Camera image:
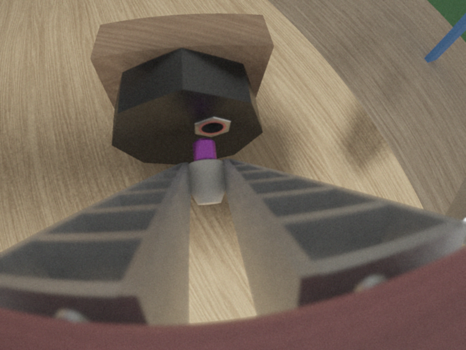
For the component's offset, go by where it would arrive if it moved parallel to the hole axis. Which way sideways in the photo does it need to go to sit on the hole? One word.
right

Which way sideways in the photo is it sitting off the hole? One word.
left

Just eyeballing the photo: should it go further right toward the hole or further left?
It should go further right.

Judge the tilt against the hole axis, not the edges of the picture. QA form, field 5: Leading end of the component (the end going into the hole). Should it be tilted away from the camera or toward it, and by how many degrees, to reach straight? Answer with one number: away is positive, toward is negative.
7°

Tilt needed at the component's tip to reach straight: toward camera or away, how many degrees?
Away, 7°

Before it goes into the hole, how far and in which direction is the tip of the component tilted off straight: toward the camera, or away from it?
7° toward the camera
